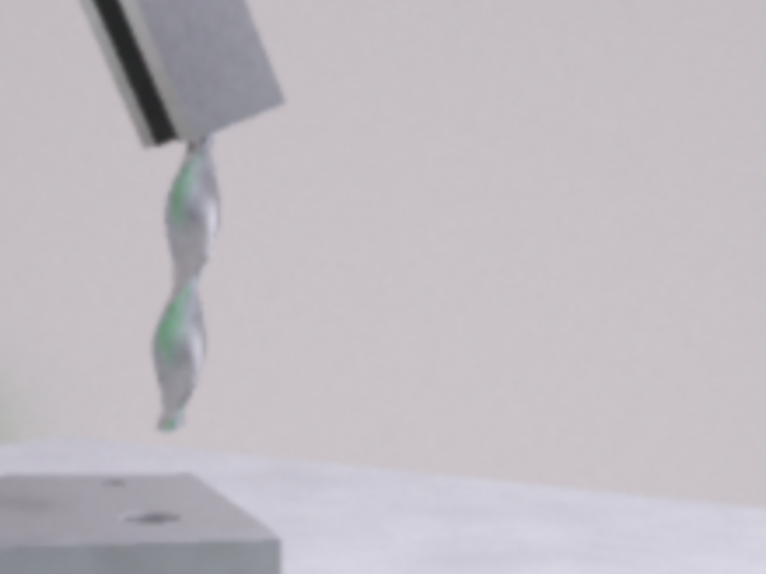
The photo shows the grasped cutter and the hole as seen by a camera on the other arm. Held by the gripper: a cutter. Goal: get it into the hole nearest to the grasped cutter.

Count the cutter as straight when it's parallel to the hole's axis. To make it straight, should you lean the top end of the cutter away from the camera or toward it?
away
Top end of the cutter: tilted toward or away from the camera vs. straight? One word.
toward
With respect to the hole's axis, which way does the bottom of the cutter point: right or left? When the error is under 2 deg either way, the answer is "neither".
left
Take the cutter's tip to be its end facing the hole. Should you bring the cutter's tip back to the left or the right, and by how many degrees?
The right, 5°
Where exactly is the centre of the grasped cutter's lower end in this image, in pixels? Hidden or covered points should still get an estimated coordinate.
(171, 424)
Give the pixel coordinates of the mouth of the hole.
(149, 517)
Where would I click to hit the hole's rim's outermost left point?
(121, 516)
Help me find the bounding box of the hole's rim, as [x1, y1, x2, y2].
[121, 512, 178, 522]
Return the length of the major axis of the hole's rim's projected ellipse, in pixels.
57 px
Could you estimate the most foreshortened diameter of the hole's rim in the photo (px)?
10 px
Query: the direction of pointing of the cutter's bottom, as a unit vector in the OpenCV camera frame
[-0.18, 0.91, 0.38]
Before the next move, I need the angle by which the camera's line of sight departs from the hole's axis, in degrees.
80 deg
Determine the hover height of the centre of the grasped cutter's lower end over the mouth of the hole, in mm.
10 mm
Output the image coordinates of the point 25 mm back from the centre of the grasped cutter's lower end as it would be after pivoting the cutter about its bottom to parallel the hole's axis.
(173, 179)
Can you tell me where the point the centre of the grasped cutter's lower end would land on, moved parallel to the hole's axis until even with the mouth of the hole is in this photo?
(170, 520)
